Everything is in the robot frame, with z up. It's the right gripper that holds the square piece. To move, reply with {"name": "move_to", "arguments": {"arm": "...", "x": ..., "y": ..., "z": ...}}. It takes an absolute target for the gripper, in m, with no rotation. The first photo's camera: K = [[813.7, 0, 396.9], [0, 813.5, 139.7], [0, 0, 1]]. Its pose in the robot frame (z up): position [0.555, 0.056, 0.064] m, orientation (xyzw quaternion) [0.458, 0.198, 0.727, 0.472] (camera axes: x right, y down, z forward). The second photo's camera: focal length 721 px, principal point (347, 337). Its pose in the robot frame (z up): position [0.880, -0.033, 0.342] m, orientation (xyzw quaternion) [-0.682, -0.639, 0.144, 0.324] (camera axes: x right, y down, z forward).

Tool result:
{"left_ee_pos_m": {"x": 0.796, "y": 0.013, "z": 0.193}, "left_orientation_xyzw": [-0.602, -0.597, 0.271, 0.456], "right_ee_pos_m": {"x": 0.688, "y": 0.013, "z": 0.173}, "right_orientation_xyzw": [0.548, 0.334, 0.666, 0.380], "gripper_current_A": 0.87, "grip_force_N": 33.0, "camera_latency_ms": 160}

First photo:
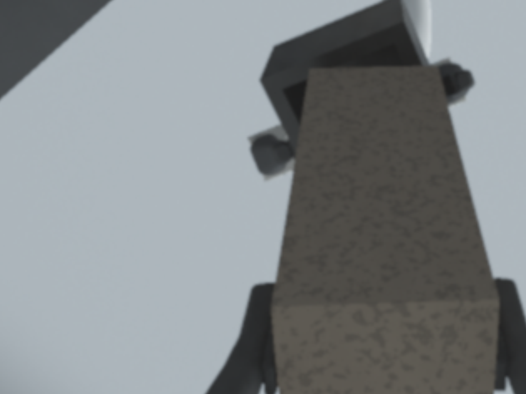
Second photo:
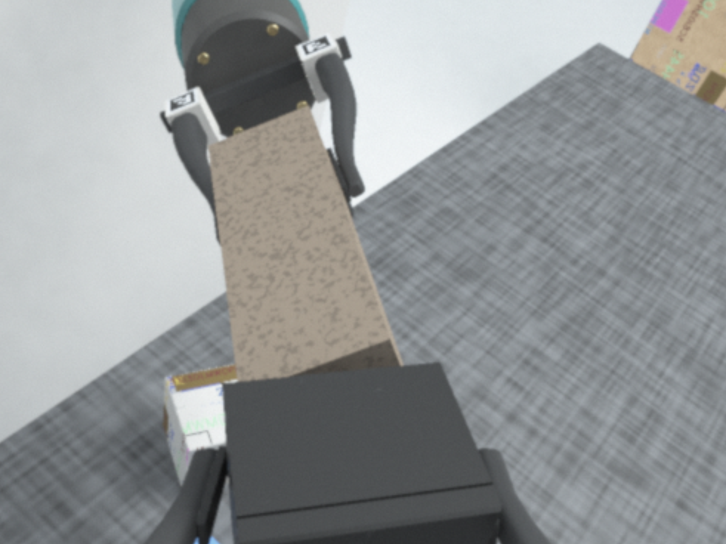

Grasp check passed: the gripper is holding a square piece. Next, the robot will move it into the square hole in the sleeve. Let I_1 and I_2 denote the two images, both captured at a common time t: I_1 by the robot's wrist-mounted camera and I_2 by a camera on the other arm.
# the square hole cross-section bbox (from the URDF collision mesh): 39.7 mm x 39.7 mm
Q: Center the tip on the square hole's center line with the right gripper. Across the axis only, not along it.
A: {"name": "move_to", "arguments": {"arm": "right", "x": 0.688, "y": 0.008, "z": 0.172}}
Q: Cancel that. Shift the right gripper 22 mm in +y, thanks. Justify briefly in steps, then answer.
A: Now at {"x": 0.688, "y": 0.013, "z": 0.173}
Move by {"x": 0.000, "y": 0.022, "z": 0.000}
x: 0.688 + 0.000 = 0.688
y: 0.013 + 0.022 = 0.035
z: 0.173 + 0.000 = 0.173
=> {"name": "move_to", "arguments": {"arm": "right", "x": 0.688, "y": 0.035, "z": 0.173}}
